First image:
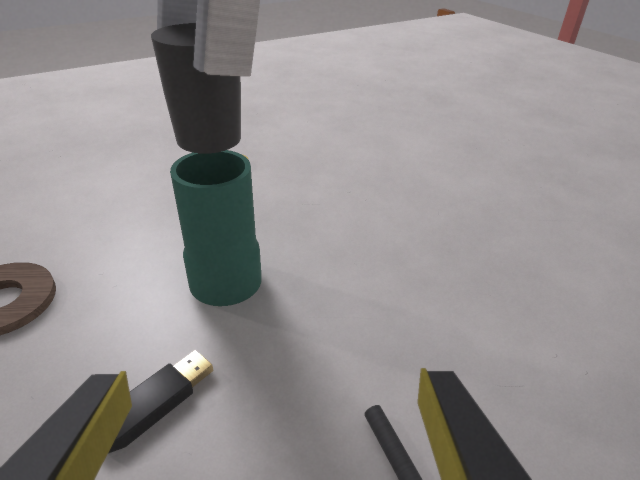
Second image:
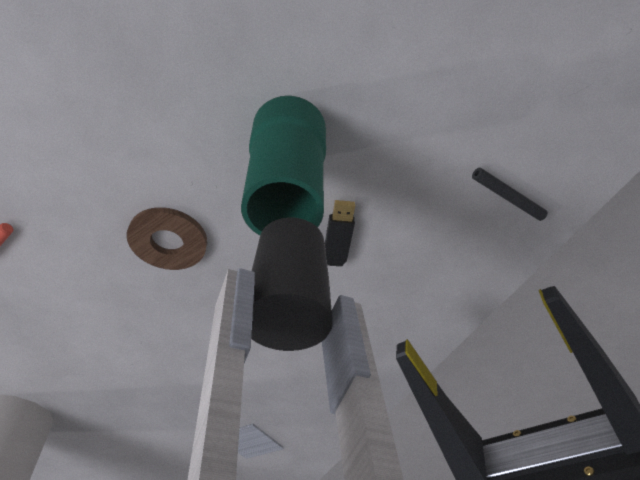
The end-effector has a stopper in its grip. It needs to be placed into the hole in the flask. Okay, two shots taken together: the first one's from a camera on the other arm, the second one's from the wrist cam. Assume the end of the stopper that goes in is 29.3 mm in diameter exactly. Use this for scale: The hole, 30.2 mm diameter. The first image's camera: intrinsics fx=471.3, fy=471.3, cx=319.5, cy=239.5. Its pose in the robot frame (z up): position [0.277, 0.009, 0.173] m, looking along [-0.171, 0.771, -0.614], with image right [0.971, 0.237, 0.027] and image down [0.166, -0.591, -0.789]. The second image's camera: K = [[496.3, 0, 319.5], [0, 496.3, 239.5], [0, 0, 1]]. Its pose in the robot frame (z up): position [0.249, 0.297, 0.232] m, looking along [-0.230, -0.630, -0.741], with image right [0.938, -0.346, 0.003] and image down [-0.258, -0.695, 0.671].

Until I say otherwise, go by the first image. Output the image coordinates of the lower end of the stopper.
(209, 138)
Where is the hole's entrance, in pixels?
(210, 167)
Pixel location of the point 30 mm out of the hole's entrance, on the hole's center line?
(202, 102)
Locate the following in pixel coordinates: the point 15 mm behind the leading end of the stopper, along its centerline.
(204, 103)
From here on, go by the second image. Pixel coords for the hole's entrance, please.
(282, 211)
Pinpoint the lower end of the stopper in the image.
(291, 242)
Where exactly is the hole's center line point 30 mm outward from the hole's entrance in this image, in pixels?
(278, 260)
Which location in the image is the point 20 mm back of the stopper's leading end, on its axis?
(289, 278)
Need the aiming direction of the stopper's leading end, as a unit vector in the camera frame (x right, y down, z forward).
[0.00, -0.67, 0.74]
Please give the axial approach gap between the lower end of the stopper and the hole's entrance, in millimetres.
16.3
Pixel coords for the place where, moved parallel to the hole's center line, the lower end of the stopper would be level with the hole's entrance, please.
(293, 216)
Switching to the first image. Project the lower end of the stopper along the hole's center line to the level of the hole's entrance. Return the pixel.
(213, 173)
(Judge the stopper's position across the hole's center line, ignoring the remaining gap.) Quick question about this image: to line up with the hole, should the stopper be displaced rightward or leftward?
It should be displaced leftward.
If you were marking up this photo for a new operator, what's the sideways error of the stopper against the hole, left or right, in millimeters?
Right, 0.8 mm
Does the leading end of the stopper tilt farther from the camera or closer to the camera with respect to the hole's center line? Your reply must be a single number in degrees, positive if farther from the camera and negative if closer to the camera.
0
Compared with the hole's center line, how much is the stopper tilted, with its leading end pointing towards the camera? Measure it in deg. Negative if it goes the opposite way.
0
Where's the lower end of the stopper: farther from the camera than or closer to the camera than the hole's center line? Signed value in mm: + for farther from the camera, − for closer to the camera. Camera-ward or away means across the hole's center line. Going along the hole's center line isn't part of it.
-5.4
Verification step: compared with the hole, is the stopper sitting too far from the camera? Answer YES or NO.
NO
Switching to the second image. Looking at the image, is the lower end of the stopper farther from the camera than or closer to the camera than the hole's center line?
farther
